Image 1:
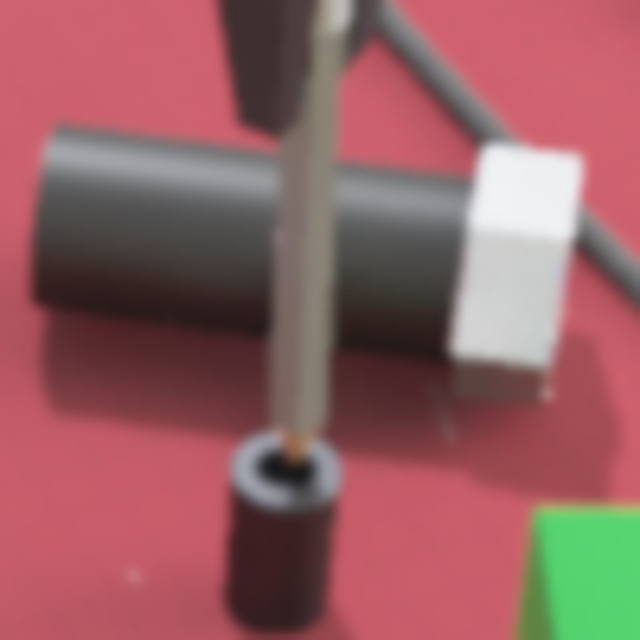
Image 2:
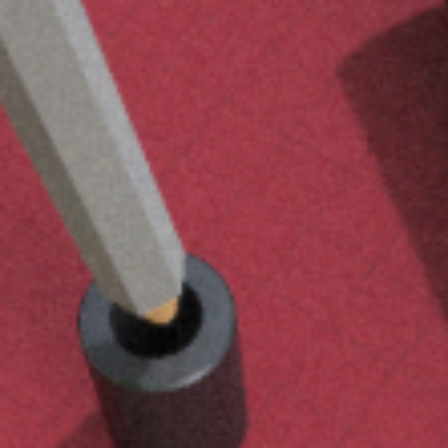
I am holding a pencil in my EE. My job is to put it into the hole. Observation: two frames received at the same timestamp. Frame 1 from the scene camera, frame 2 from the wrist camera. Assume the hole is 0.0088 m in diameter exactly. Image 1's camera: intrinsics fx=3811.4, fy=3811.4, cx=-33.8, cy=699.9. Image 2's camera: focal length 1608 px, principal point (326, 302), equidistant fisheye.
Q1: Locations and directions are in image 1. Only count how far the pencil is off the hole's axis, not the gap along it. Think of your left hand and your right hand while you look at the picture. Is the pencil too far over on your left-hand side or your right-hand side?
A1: It's too far over on the right-hand side.
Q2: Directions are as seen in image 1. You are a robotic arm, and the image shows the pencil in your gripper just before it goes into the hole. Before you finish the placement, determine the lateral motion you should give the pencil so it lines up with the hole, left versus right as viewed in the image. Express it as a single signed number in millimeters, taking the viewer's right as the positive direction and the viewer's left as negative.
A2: -1.2 mm
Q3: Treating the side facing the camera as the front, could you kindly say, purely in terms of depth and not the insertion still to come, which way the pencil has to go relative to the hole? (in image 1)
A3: Toward the front
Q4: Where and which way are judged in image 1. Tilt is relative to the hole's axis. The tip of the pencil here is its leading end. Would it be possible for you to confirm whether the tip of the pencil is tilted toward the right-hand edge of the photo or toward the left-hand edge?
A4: It is tilted toward the right-hand edge.
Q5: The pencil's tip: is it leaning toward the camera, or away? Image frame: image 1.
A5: away
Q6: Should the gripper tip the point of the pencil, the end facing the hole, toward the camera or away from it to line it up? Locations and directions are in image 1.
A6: Toward the camera
